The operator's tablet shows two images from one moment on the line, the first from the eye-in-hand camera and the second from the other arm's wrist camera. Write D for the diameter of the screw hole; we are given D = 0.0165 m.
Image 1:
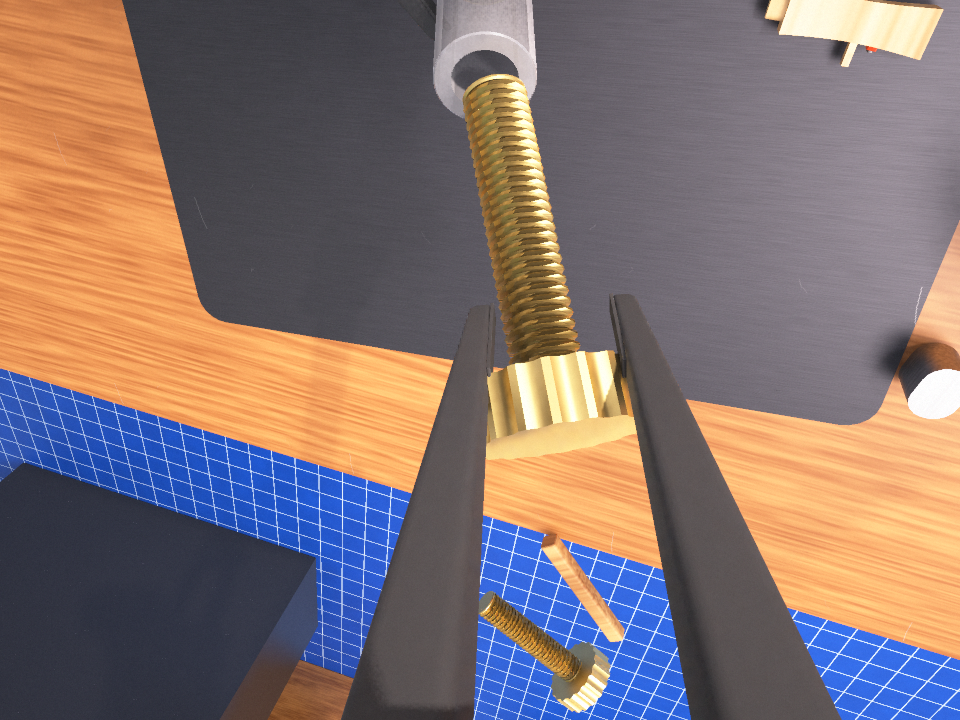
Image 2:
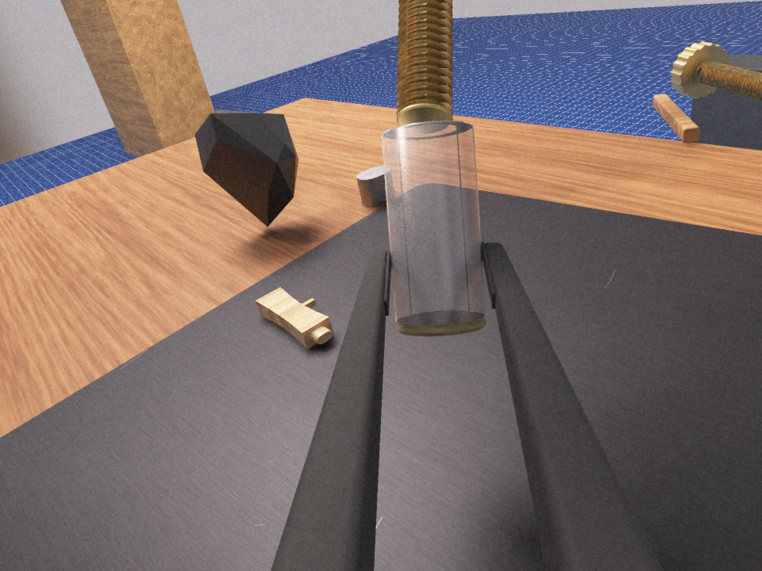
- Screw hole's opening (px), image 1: [484, 80]
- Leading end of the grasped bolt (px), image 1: [493, 94]
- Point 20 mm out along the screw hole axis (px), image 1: [485, 137]
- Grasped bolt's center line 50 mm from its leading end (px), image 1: [531, 285]
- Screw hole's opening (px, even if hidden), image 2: [427, 131]
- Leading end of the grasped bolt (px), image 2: [424, 121]
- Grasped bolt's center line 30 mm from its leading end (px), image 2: [425, 26]
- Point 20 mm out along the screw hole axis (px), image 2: [421, 55]
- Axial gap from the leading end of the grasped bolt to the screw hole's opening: 3 mm
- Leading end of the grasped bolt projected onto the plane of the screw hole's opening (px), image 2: [425, 133]
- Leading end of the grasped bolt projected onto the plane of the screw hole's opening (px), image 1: [493, 85]
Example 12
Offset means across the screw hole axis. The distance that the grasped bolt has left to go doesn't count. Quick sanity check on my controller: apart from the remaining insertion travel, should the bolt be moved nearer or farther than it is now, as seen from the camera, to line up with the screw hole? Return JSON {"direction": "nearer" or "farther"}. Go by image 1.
{"direction": "nearer"}
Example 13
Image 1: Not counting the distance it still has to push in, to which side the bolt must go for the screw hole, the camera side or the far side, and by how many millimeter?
To the camera side, 1 mm.
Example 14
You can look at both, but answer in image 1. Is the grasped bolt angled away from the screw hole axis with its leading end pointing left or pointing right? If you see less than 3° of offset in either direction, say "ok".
Left
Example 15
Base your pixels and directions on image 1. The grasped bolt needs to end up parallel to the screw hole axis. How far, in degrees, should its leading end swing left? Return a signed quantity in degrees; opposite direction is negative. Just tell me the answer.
-9
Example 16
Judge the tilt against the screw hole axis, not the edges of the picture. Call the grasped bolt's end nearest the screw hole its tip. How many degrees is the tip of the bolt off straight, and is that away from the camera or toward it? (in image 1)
16°, toward the camera
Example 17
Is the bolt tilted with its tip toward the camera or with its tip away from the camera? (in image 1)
It's tilted 16° with its tip toward the camera.
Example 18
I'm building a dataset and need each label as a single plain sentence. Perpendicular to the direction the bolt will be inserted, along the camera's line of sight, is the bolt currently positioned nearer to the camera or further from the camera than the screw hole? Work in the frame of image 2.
It is positioned further from the camera.
